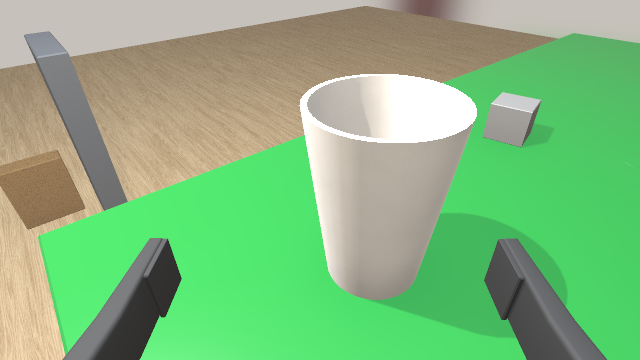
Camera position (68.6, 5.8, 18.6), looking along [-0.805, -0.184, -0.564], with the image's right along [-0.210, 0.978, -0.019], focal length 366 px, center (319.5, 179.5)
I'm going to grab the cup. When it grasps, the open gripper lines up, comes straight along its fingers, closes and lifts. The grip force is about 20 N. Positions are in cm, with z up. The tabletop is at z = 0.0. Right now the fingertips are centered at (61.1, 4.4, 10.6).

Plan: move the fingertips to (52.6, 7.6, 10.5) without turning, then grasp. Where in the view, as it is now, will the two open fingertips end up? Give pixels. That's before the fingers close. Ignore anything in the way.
(333, 138) and (533, 137)

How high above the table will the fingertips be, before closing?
10.5 cm

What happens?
A finger hits the cup on the way in.

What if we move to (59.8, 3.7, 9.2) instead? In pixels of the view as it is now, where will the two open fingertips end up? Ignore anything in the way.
(186, 256) and (452, 256)

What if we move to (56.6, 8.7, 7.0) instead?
(340, 254) and (559, 254)
